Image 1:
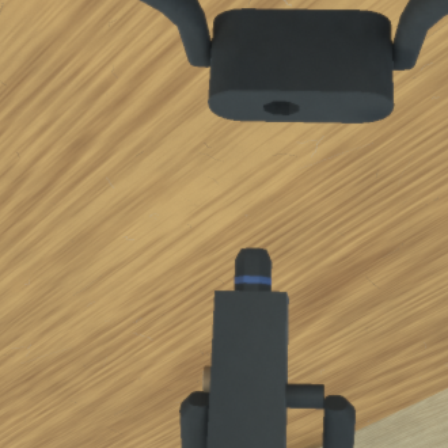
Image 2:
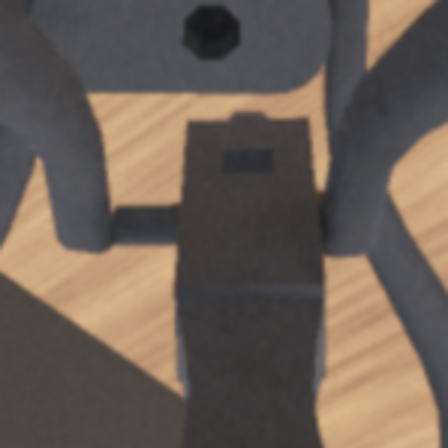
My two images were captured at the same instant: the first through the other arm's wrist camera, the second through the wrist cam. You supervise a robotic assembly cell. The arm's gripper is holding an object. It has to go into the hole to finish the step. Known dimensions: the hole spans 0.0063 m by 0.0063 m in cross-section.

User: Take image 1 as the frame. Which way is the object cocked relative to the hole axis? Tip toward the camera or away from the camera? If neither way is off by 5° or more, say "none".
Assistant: none
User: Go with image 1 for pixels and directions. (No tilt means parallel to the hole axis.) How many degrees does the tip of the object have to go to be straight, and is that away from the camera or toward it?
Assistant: 2°, away from the camera
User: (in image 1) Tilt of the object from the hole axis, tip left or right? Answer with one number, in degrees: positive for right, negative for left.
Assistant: 0
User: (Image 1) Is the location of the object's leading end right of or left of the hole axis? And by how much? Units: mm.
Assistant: left, 4 mm
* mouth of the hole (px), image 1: [281, 108]
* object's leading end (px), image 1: [254, 250]
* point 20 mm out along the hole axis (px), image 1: [278, 219]
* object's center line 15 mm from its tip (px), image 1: [250, 346]
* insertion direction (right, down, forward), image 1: [0.03, -0.92, 0.40]
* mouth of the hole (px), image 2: [211, 32]
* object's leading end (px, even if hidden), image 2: [248, 133]
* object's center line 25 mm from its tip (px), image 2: [249, 236]
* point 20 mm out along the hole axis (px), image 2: [209, 101]
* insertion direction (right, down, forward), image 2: [0.04, -0.49, 0.87]
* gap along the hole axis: 25 mm
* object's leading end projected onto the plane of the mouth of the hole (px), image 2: [246, 42]
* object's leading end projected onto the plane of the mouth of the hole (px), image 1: [259, 105]
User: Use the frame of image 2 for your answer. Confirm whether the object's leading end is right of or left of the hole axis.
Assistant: right
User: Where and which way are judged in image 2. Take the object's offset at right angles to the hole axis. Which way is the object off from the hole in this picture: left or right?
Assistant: right
